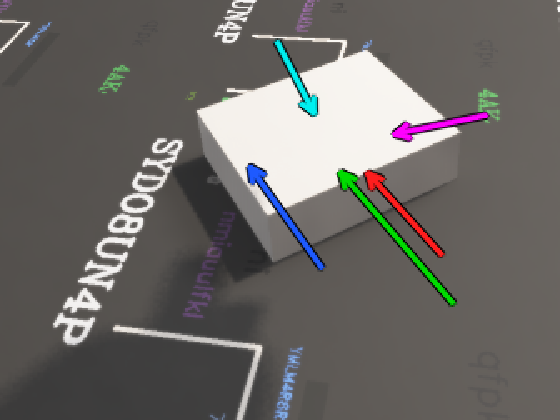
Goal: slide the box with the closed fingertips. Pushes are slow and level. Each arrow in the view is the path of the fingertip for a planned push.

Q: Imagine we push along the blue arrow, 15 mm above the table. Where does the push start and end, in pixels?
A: From [321, 267] to [250, 167]

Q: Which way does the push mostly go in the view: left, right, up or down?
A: up

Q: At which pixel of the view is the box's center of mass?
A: [325, 144]

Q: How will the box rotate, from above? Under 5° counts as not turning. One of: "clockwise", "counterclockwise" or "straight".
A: clockwise
